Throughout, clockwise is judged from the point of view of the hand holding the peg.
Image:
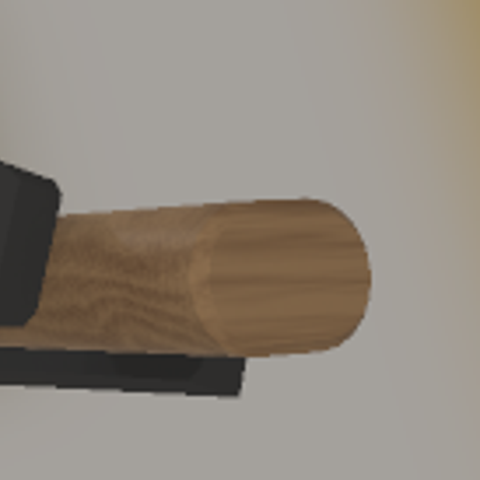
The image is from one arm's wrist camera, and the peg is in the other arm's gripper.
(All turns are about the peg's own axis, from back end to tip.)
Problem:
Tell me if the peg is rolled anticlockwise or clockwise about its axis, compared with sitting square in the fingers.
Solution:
clockwise
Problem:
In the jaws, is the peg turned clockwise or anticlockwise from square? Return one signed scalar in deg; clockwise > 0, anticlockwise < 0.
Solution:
19
